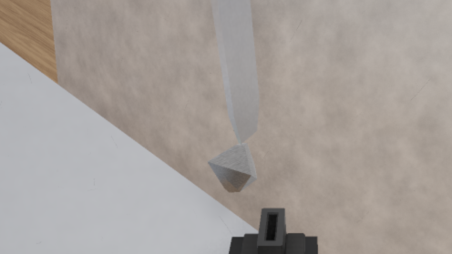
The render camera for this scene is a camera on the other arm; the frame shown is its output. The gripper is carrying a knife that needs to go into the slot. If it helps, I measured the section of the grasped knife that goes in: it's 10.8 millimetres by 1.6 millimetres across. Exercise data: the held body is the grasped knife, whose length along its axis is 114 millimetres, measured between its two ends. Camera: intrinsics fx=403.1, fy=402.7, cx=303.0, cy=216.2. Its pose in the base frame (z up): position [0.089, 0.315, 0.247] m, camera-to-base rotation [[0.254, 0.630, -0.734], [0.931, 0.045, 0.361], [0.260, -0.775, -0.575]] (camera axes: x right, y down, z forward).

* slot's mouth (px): [271, 225]
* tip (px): [248, 136]
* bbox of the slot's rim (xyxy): [265, 213, 276, 239]
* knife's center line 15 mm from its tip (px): [240, 77]
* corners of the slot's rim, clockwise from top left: [268, 213], [276, 213], [274, 239], [265, 239]
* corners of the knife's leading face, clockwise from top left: [238, 143], [254, 130], [257, 130], [241, 144]
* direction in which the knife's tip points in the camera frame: [0.02, 0.76, 0.66]
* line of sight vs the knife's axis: 60.7°
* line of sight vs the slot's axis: 48.1°
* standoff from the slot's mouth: 29.5 mm
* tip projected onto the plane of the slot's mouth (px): [258, 225]
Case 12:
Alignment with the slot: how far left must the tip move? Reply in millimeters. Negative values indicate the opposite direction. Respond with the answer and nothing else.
-3.7
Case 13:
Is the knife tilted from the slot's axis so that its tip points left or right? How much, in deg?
0.1° right
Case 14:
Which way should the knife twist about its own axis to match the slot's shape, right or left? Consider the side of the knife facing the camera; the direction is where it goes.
right
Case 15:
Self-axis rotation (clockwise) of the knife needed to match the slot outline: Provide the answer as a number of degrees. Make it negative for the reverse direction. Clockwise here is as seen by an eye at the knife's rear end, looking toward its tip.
-26.5
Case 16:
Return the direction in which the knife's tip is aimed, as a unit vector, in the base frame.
[0.00, 0.29, -0.96]
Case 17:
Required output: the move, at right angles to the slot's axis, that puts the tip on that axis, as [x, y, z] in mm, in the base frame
[1.3, 3.5, 1.0]
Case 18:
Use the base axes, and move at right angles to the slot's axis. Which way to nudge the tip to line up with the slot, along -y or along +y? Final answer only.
+y
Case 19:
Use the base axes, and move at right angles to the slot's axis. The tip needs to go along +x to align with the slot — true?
yes
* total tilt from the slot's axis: 0.1°
